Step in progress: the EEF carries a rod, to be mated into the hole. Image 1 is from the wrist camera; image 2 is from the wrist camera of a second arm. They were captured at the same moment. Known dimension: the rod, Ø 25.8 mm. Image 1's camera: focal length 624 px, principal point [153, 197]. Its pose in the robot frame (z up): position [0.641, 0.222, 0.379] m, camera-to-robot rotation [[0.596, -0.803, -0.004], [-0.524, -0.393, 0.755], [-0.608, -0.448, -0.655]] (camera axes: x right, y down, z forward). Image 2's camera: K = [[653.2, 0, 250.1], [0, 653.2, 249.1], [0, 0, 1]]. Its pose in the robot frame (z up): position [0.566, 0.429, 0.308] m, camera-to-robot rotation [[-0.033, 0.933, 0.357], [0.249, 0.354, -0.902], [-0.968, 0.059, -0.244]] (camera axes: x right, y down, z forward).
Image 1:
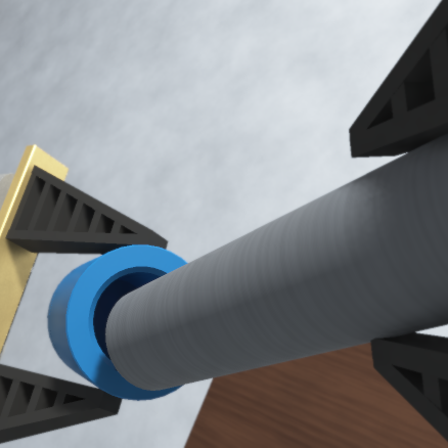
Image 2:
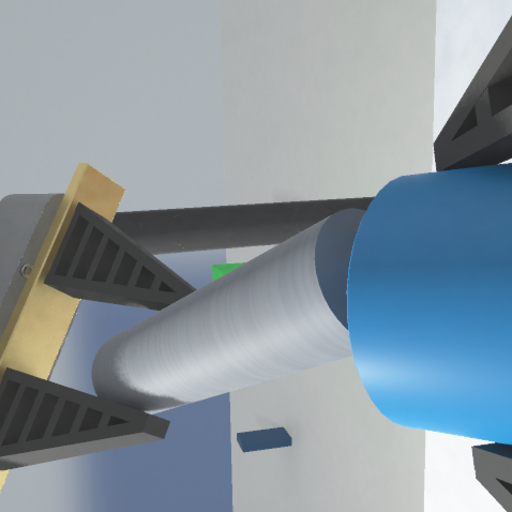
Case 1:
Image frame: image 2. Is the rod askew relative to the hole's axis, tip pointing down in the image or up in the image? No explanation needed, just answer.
up

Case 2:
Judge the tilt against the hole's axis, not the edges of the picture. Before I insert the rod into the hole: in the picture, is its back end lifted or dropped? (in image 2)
Dropped

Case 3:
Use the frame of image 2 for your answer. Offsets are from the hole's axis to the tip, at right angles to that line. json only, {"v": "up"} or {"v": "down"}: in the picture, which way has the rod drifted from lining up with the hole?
{"v": "up"}

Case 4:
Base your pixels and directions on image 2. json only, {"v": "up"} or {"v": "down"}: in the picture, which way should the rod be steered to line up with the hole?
{"v": "down"}

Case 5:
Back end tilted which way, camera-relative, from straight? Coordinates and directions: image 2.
Away from the camera.

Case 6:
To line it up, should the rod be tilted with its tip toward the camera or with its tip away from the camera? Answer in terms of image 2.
Tilt it 12° with its tip away from the camera.
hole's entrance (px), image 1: [142, 321]
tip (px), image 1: [150, 338]
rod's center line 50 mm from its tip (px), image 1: [279, 291]
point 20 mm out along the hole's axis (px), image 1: [162, 322]
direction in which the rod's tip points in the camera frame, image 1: [-0.51, 0.36, 0.78]
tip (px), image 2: [370, 274]
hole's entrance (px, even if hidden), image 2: [416, 299]
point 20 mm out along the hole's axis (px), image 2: [321, 296]
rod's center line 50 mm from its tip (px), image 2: [225, 335]
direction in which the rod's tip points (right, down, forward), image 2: [0.55, -0.32, -0.77]
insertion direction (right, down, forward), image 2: [0.73, -0.03, -0.68]
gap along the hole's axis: 10 mm
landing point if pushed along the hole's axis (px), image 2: [419, 274]
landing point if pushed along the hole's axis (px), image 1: [141, 336]

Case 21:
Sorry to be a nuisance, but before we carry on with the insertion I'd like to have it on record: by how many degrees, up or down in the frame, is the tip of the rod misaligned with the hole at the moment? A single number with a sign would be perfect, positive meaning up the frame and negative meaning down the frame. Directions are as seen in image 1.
-12°

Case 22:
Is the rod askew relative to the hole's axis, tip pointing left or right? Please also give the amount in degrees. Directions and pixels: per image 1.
left, 16°

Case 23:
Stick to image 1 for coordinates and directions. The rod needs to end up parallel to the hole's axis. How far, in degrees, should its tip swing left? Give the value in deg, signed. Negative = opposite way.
-16
